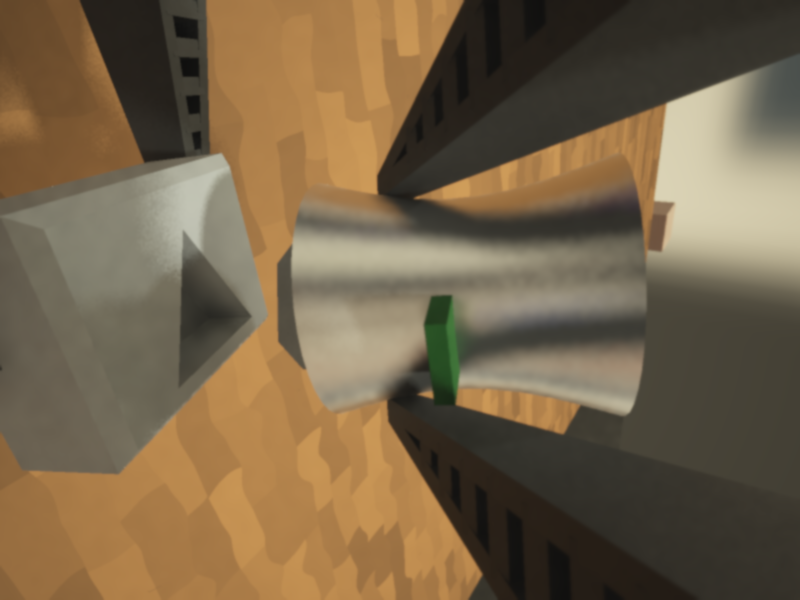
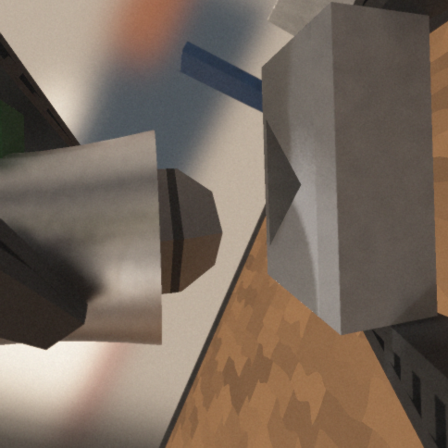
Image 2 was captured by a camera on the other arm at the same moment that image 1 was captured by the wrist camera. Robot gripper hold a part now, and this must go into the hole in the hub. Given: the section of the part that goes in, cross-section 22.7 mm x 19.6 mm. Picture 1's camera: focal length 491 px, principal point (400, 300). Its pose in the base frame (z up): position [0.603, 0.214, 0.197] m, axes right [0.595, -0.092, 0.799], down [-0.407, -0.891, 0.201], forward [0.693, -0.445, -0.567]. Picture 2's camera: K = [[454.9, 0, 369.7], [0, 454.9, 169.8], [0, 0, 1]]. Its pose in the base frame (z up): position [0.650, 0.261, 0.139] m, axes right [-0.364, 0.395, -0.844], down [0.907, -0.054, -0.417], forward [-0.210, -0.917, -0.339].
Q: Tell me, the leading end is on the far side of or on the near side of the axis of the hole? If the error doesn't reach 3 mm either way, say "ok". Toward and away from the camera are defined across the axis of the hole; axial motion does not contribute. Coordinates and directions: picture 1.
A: Far side

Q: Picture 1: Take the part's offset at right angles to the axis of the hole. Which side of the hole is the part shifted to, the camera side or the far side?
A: The far side, 8.3 mm.

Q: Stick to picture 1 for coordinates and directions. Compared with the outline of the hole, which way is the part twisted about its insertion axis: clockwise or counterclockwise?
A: It's twisted counterclockwise.

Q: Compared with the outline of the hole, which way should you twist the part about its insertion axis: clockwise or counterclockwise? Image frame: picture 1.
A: Twist it clockwise.
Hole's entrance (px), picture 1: (208, 310)
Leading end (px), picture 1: (287, 303)
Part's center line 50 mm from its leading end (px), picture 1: (578, 290)
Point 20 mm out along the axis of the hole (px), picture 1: (319, 306)
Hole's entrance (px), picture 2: (277, 183)
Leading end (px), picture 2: (216, 229)
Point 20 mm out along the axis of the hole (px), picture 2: (156, 188)
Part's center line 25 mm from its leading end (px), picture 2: (45, 243)
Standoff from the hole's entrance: 10.5 mm
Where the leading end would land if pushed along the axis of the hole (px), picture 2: (274, 224)
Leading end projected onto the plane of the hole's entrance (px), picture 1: (235, 306)
